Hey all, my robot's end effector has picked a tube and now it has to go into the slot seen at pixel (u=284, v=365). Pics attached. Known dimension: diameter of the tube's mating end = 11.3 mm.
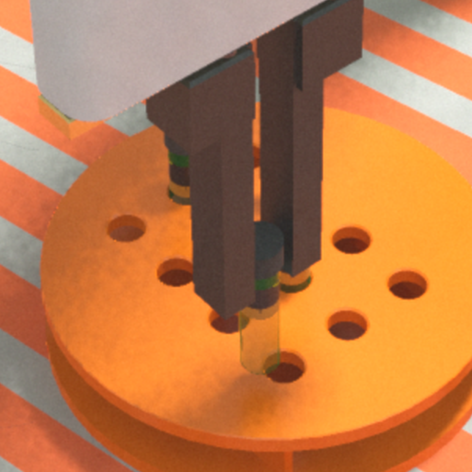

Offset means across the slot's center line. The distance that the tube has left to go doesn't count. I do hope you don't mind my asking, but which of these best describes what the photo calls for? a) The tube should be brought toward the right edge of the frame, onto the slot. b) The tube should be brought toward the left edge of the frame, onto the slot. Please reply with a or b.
a
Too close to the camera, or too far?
Too close.
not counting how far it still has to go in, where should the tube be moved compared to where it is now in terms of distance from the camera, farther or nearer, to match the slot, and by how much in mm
farther, 5 mm
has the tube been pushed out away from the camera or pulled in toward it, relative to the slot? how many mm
pulled in toward the camera, 5 mm
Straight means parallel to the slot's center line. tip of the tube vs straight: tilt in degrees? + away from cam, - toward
+5°
